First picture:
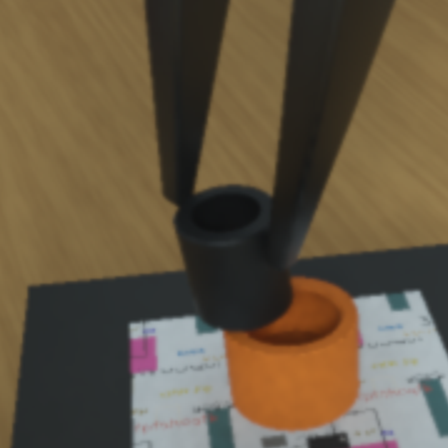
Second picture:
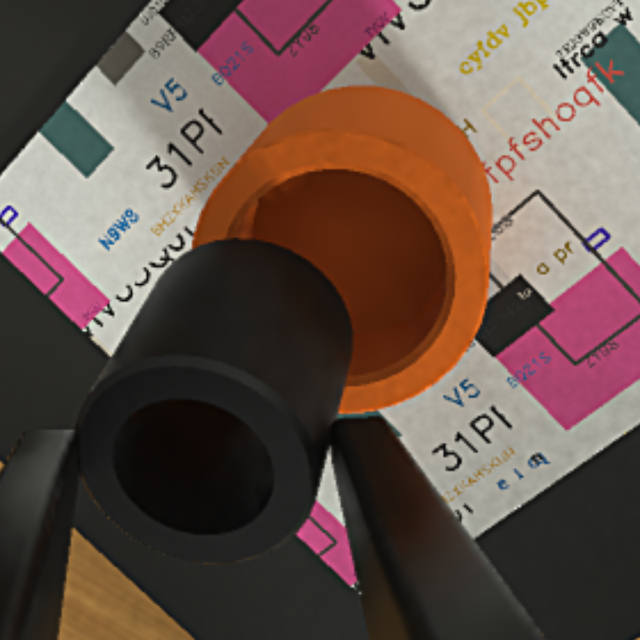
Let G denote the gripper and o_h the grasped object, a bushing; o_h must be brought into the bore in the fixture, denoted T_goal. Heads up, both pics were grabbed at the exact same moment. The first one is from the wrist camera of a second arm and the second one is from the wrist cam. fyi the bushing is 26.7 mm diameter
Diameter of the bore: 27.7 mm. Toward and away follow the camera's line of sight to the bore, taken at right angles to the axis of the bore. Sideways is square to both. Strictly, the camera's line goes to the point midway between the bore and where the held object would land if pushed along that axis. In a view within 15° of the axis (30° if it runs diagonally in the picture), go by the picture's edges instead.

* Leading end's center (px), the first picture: (244, 299)
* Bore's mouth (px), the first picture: (290, 314)
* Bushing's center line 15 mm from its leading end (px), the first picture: (235, 256)
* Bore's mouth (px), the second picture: (335, 279)
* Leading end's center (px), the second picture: (248, 335)
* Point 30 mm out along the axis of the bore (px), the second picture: (295, 378)
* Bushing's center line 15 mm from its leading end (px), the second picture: (222, 397)
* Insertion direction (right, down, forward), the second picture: [0.22, -0.42, 0.88]
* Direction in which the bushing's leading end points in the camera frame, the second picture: [0.21, -0.52, 0.83]
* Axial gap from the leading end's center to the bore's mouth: 4.6 mm
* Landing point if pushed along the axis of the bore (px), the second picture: (255, 322)
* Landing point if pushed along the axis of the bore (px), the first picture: (246, 313)
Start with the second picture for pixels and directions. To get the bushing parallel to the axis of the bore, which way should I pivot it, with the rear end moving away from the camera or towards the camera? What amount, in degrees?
6° towards
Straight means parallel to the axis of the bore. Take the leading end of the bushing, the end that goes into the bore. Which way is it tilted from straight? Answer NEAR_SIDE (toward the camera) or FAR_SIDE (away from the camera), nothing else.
NEAR_SIDE
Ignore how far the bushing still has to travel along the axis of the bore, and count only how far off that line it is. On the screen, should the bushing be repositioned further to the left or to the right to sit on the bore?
It should be repositioned further to the right.
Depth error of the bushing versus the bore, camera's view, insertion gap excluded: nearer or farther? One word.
farther
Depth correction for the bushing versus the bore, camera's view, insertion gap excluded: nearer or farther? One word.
nearer
